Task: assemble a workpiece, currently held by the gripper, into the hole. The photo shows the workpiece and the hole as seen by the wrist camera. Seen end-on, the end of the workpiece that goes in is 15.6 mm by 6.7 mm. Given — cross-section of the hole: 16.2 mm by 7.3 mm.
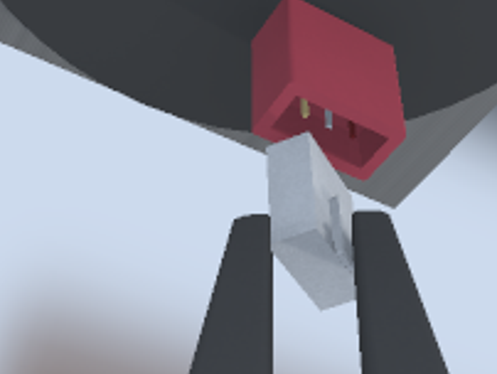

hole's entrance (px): (330, 133)
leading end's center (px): (310, 170)
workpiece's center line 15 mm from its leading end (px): (316, 250)
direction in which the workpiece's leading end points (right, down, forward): [-0.08, -0.75, 0.65]
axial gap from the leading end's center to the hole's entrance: 3.0 mm
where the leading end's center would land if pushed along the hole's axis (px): (309, 156)
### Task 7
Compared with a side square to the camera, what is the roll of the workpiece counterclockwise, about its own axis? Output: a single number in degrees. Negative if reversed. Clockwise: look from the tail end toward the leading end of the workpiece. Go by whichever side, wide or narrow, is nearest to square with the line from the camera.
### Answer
21.7
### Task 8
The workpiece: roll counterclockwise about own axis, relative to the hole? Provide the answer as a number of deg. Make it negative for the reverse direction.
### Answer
-32.4
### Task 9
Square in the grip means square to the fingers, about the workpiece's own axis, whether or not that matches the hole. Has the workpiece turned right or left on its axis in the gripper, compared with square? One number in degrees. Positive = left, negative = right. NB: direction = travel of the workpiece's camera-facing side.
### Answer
23.5
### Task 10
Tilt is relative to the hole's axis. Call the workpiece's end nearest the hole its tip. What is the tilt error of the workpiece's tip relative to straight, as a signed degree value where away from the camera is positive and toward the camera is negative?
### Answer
-2.5°
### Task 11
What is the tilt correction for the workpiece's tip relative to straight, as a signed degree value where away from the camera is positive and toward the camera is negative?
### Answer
+2.5°
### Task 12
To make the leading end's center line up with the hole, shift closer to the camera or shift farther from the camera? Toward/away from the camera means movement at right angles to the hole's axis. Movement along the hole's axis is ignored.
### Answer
closer
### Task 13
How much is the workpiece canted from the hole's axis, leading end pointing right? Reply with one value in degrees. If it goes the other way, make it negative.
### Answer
-0.9
